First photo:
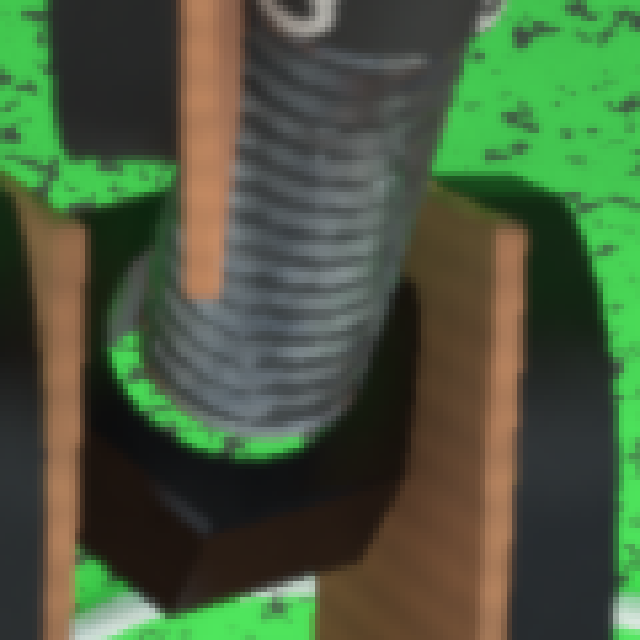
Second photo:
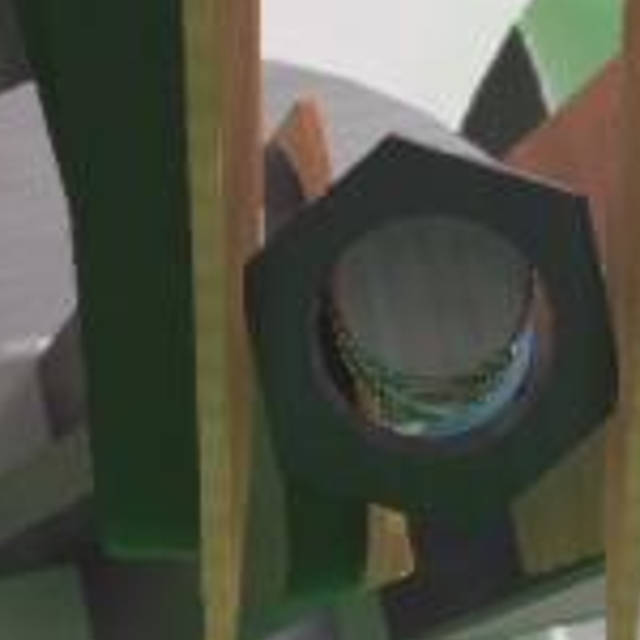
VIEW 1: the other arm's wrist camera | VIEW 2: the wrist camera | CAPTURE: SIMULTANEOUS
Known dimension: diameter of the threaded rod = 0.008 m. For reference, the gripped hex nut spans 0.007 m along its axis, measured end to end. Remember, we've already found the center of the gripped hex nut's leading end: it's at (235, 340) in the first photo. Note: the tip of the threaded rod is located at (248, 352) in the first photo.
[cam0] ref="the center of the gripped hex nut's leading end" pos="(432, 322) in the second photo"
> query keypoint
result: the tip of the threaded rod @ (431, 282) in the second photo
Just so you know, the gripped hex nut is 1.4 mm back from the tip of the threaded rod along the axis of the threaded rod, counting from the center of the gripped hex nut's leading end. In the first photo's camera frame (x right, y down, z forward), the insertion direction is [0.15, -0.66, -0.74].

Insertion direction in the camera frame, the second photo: [0.07, 0.03, 1.00]
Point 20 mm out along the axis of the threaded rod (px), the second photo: (434, 209)

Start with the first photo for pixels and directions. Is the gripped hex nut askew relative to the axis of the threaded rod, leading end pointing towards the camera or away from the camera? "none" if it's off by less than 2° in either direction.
Towards

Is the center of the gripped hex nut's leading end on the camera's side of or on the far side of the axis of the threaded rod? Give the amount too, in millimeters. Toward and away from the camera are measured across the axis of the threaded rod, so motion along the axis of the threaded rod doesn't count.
Far side, 1.6 mm

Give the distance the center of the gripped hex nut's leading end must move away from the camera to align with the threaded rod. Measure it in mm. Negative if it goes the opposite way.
-1.6
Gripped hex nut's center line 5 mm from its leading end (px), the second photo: (431, 333)
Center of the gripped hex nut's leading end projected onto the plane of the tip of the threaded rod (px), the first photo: (242, 314)

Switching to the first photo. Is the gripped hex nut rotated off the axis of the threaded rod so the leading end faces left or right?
Right
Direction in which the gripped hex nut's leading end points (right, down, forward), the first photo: [0.18, -0.50, -0.85]
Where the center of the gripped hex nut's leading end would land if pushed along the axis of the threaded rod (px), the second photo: (431, 325)
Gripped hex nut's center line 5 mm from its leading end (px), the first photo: (205, 409)

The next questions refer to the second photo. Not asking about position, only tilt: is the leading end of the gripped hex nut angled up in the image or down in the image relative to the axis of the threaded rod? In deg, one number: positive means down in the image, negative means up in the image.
-11

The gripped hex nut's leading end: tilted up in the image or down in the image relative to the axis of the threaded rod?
Up
